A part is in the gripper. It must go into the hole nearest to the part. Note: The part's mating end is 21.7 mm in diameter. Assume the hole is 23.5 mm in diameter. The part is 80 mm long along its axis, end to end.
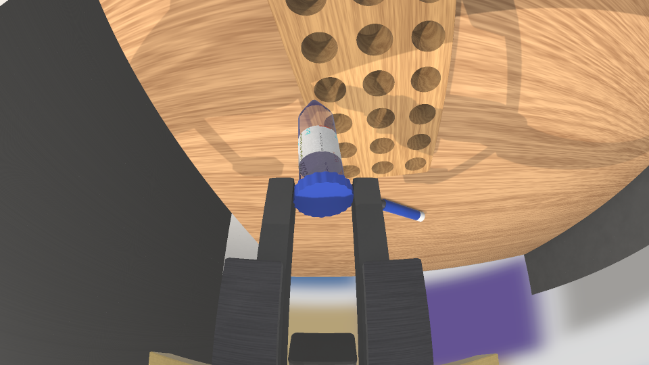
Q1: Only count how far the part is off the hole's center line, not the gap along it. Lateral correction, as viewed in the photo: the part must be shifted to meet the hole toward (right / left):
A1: Right
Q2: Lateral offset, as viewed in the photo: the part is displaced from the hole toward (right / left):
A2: Left
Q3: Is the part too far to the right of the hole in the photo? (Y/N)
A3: N
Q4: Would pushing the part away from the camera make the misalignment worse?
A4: No
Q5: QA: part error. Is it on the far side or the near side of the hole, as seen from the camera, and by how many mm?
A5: Near side, 1.6 mm
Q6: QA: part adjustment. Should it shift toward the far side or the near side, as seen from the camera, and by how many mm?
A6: Far side, 1.6 mm
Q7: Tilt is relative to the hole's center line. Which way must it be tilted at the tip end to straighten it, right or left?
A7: right
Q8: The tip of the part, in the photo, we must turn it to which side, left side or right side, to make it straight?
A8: right
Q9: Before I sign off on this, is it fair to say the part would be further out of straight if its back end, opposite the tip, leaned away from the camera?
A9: No
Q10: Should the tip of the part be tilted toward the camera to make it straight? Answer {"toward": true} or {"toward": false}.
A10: {"toward": true}
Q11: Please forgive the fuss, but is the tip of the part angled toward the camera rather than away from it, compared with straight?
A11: No
